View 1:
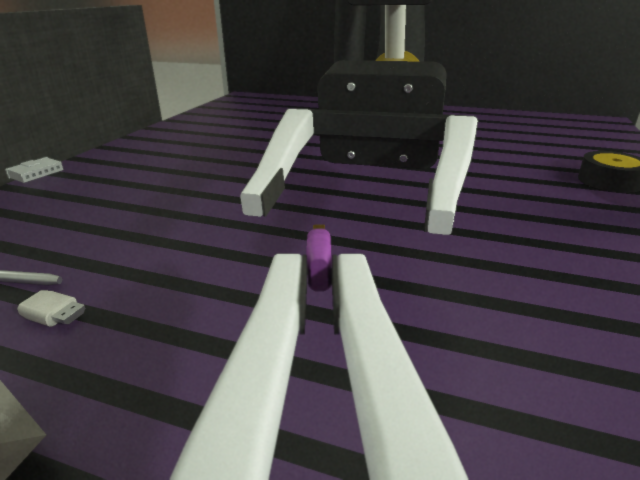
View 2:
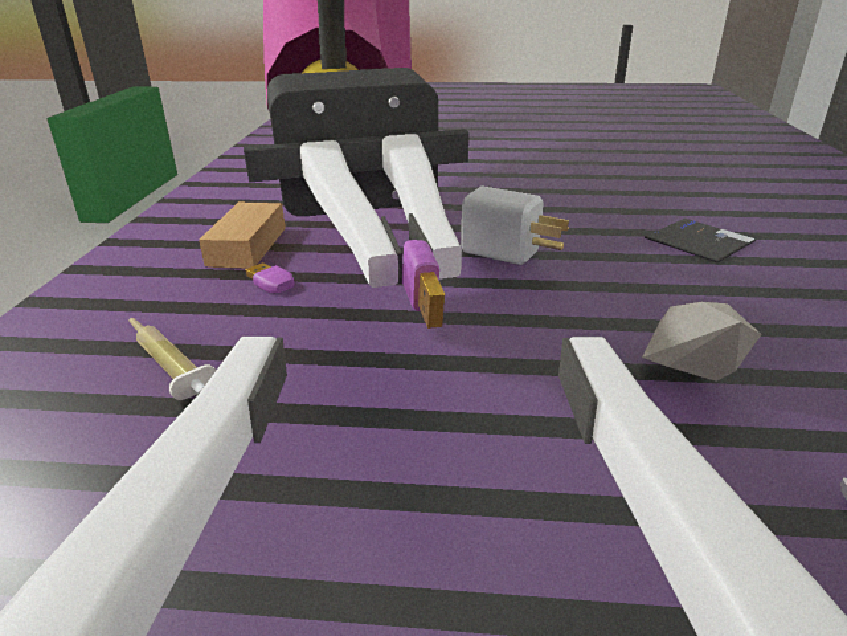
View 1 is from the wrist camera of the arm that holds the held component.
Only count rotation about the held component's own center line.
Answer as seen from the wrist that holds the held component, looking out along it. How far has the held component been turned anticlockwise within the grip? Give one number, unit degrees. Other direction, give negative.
2
